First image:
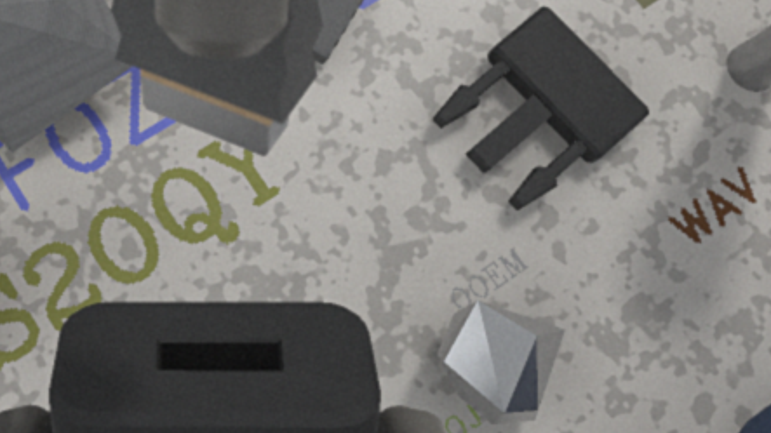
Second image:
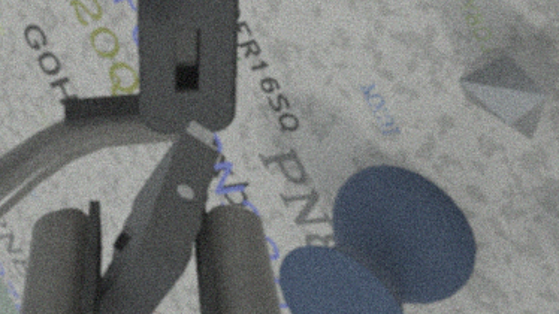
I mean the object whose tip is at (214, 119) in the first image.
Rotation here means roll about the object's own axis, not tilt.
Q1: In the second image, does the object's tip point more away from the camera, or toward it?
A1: away

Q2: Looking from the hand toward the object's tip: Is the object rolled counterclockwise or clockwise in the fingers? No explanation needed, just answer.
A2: clockwise

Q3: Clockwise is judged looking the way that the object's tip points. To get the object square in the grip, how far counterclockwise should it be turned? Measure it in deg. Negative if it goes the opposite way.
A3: +29
